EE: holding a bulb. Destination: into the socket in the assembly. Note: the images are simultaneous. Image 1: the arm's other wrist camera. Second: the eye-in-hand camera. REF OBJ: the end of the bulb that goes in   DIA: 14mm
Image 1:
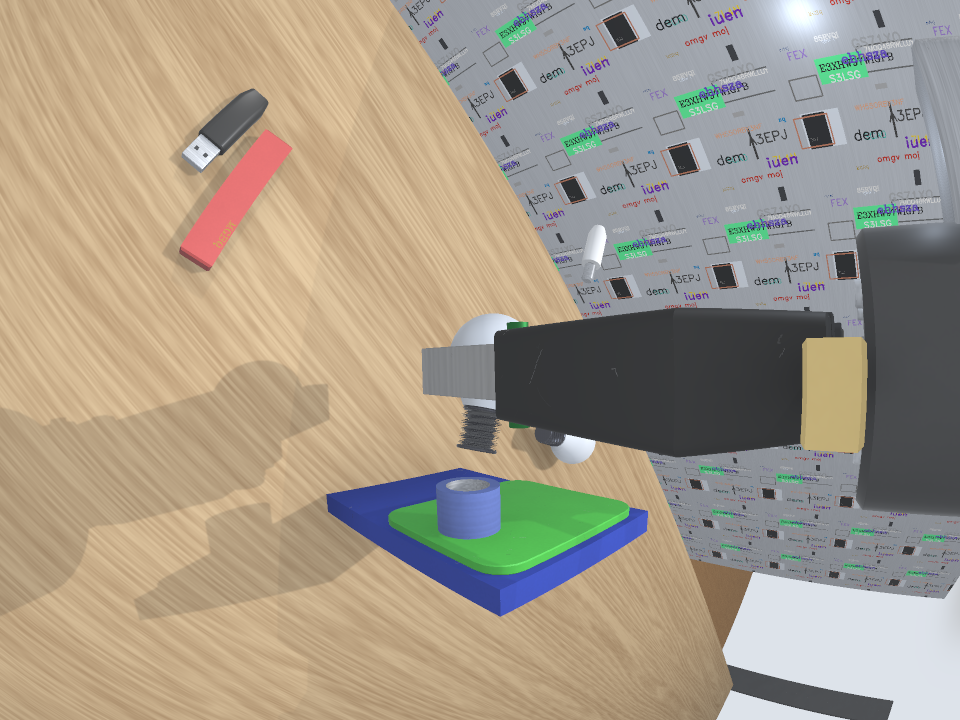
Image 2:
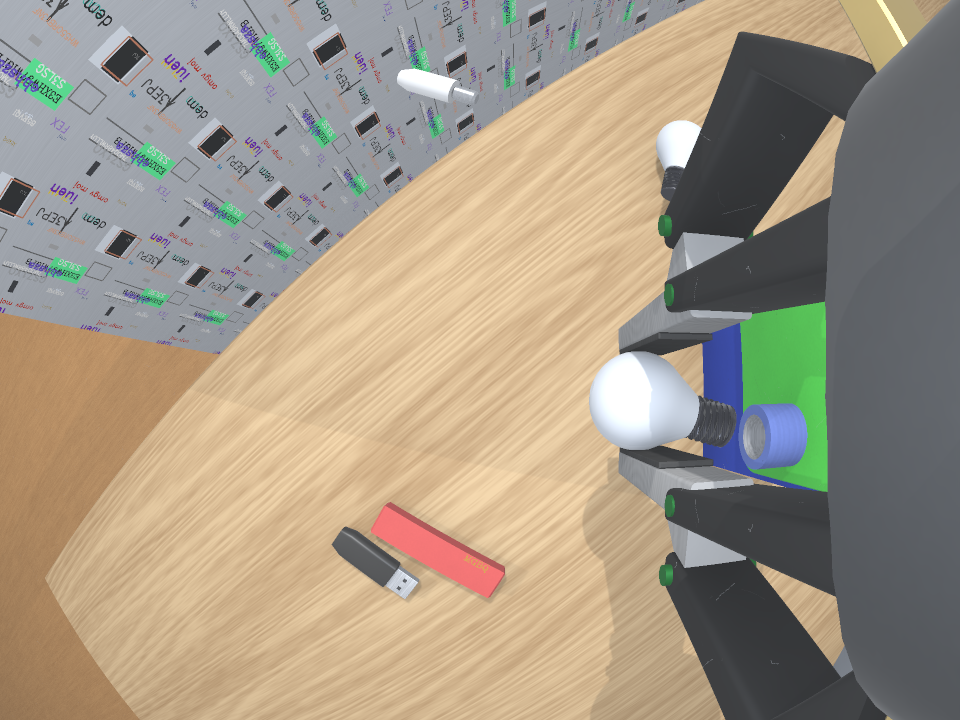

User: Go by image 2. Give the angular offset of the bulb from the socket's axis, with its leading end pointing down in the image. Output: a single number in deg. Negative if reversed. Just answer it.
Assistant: +15.8
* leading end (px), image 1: (476, 450)
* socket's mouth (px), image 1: (467, 484)
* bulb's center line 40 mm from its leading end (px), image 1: (497, 333)
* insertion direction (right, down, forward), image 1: [0.03, 1.00, 0.02]
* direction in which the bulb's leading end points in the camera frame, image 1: [-0.18, 0.97, -0.16]
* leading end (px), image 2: (725, 426)
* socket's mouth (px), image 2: (753, 437)
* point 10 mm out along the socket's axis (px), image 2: (728, 438)
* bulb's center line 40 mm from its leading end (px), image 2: (611, 393)
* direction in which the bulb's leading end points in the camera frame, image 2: [0.96, 0.27, -0.08]
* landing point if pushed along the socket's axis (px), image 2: (754, 425)
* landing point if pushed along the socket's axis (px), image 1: (477, 482)
